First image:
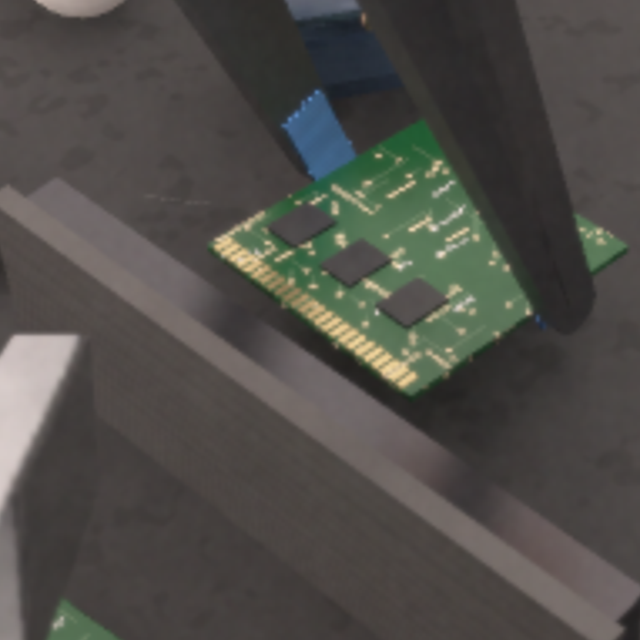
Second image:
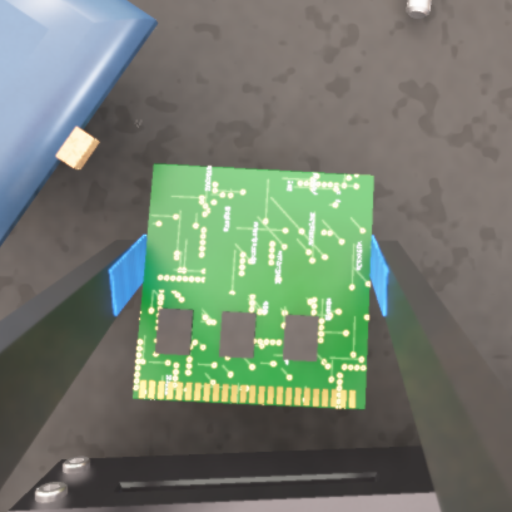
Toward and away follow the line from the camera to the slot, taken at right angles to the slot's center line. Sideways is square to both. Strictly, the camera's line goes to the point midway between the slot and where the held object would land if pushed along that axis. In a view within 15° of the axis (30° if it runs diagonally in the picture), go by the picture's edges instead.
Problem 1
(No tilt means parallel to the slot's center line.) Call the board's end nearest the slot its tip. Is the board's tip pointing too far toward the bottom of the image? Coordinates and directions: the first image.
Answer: No
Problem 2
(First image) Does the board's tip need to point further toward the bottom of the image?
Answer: Yes
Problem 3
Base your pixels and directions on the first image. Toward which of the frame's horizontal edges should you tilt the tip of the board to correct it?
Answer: Toward the bottom edge
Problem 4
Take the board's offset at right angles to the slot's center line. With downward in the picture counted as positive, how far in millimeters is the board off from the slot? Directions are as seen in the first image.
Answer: +3.9 mm
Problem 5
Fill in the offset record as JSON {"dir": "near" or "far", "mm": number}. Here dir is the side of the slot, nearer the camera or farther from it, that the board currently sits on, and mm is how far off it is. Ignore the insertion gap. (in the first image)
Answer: {"dir": "far", "mm": 6.5}
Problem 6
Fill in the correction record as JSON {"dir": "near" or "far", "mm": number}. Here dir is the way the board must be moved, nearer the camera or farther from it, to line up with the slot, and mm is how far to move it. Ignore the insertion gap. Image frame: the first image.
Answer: {"dir": "near", "mm": 6.5}
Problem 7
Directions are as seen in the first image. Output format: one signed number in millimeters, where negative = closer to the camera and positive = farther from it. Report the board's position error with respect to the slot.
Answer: 6.5
